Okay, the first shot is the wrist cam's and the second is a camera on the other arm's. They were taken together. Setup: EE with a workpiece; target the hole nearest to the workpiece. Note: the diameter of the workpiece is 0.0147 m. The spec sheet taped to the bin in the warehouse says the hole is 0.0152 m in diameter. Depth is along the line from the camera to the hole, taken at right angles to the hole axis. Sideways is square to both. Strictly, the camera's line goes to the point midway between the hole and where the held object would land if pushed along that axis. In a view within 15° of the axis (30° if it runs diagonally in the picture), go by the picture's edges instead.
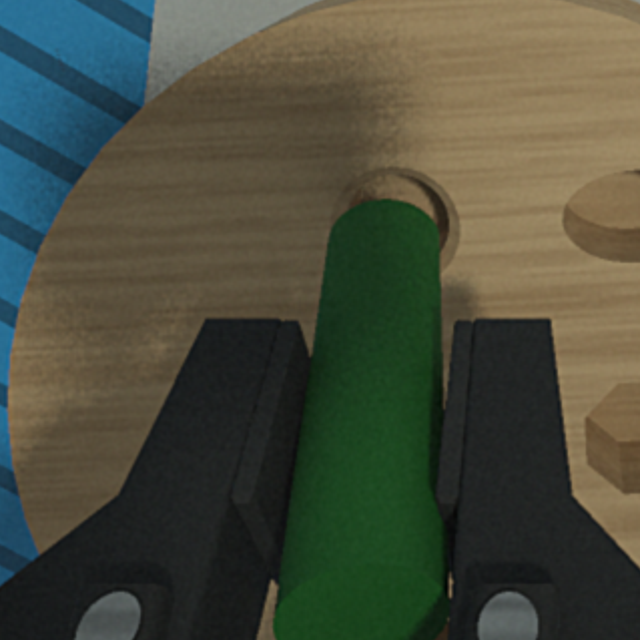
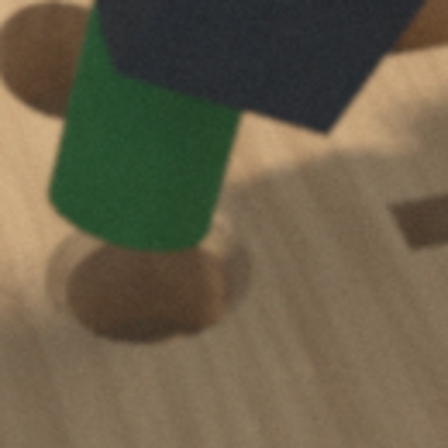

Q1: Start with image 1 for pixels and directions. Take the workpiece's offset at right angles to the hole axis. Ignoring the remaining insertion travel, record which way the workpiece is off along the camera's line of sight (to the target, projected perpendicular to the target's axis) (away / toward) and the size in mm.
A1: Toward, 1.4 mm

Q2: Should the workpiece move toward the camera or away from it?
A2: away

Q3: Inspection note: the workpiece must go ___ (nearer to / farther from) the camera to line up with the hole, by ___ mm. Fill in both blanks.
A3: Farther from, 1.4 mm

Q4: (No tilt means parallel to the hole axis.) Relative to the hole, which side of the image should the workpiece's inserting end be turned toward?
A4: Right

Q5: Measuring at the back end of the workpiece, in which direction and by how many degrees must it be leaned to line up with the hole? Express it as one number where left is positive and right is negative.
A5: +14°

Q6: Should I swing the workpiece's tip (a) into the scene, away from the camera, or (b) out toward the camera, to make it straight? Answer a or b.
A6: a
